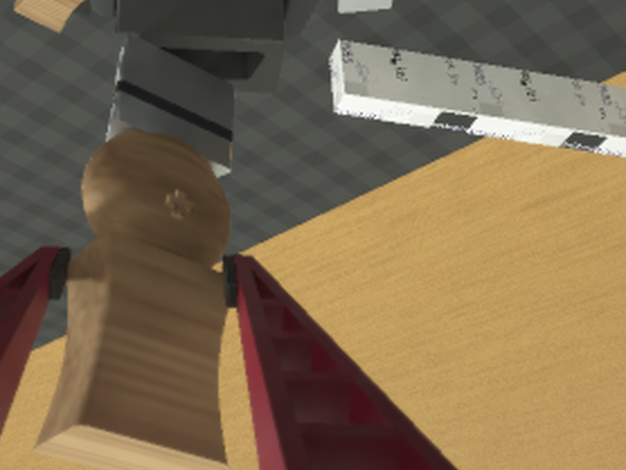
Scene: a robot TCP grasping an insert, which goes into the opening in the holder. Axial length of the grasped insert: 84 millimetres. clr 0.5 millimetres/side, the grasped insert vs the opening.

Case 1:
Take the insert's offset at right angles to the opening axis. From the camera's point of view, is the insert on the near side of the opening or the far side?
The near side.
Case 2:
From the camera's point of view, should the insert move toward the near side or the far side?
Toward the far side.
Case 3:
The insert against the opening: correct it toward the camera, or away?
away
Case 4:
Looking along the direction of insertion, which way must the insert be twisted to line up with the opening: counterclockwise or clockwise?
counterclockwise
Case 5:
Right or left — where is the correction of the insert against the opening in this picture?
Right
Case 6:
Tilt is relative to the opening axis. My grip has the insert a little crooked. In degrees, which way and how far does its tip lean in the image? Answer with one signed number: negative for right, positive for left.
-3°
